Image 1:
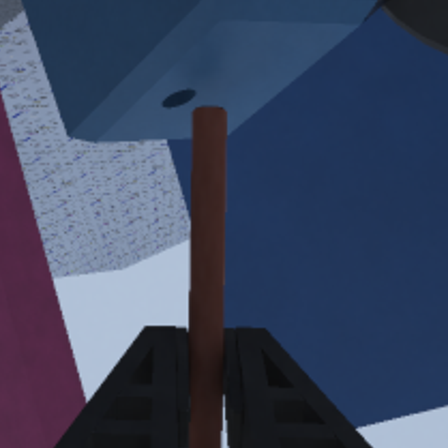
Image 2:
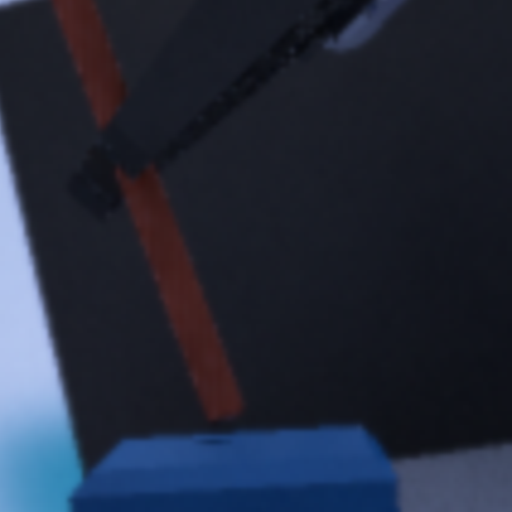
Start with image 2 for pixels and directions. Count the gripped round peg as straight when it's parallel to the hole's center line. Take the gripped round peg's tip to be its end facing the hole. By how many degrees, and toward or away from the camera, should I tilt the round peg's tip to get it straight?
14 degrees, away from the camera.
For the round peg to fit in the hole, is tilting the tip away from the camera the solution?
Yes
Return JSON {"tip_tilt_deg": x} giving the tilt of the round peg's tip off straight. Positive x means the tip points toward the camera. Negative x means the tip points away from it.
{"tip_tilt_deg": 14}
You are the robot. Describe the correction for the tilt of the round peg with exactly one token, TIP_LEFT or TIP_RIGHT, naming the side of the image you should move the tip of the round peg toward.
TIP_LEFT
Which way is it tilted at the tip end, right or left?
right
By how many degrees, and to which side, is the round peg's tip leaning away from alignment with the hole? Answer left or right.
16 degrees, right
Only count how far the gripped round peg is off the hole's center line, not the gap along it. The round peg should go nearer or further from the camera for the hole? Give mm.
Further, 2.7 mm.
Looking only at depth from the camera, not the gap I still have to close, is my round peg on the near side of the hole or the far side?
It's on the near side.
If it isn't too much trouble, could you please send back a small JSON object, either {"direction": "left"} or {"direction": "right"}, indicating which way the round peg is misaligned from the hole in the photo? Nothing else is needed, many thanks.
{"direction": "right"}
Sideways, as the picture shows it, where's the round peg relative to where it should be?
Too far right
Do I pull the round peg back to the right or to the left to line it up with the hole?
left
